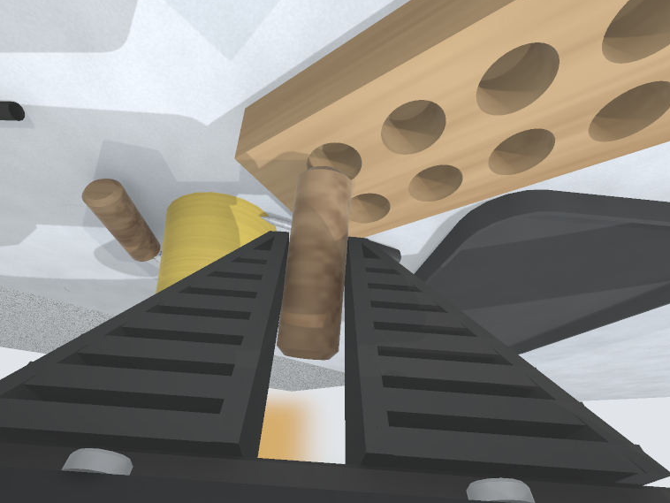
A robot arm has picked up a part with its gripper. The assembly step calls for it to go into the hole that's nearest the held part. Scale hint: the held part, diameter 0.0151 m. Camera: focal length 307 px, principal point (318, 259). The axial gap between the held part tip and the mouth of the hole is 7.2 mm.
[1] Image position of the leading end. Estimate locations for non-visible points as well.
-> (325, 176)
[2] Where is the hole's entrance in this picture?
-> (334, 165)
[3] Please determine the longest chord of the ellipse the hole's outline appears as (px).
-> 55 px
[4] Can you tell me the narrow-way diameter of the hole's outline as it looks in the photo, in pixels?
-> 42 px
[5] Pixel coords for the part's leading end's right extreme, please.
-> (345, 178)
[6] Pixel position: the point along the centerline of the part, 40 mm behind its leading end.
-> (309, 325)
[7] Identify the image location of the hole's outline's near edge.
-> (334, 142)
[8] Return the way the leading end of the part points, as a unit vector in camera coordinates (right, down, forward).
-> [0.10, -0.97, 0.22]
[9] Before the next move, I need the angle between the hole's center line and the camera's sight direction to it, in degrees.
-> 42.8°
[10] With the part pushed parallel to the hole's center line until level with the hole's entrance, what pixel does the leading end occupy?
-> (325, 158)
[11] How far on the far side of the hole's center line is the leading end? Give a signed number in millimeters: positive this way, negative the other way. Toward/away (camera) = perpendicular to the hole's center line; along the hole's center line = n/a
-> -2.8
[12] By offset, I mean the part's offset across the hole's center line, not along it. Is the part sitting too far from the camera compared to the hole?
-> No
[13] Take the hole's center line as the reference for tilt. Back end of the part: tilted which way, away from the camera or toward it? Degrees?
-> Away from the camera, 17.4°
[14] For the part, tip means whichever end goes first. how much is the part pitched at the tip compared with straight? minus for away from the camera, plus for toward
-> +17.4°
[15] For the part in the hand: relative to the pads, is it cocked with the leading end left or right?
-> Right
